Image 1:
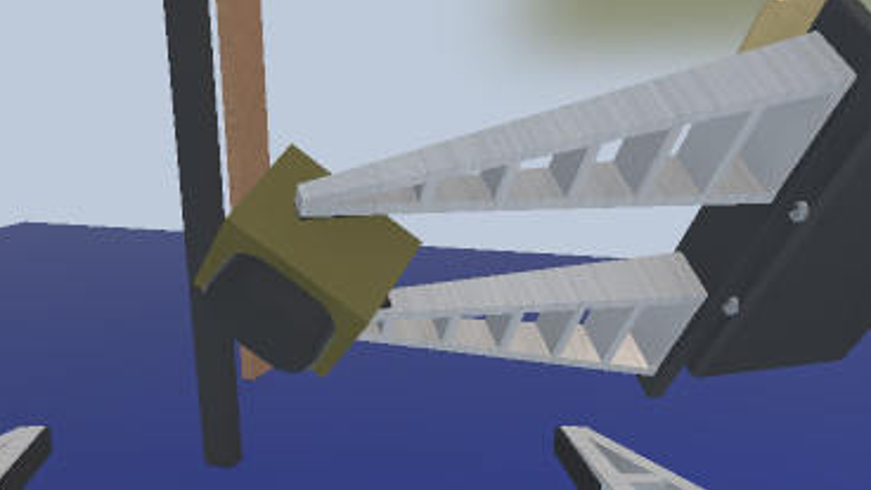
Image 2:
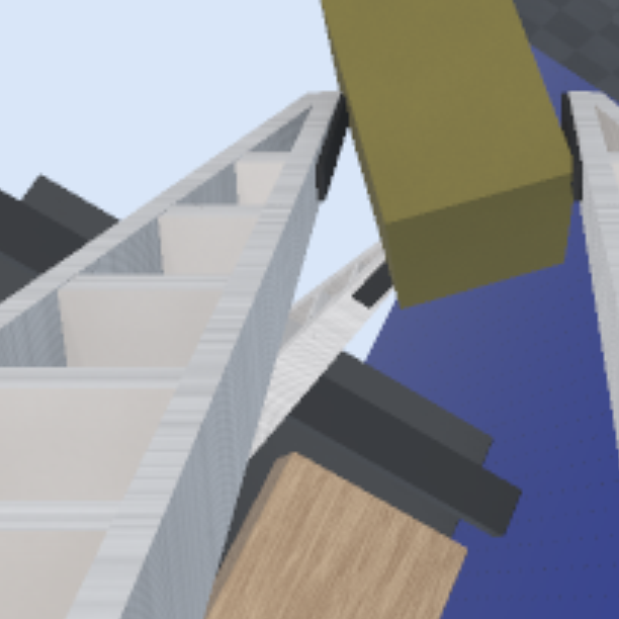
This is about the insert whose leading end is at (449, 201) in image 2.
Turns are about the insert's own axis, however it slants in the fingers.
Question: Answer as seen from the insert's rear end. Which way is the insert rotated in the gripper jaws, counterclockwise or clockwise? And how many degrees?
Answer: Counterclockwise, 17°
